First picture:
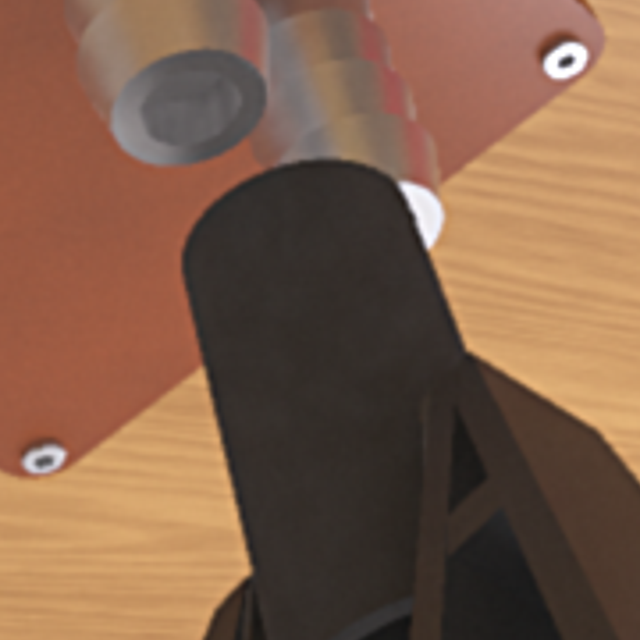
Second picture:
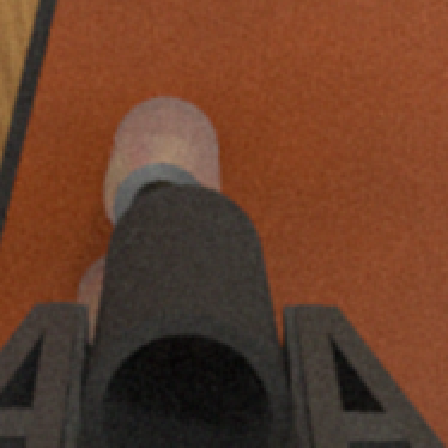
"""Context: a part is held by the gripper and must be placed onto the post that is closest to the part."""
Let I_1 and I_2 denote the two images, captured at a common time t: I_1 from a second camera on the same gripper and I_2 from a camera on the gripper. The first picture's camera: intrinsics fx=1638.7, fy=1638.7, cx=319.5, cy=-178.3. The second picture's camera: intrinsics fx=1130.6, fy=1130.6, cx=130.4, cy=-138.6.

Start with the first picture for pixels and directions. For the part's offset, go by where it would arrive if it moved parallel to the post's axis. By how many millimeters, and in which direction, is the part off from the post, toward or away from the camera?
3.1 mm toward the camera
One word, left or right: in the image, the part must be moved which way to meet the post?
right
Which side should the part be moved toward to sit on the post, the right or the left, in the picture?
right
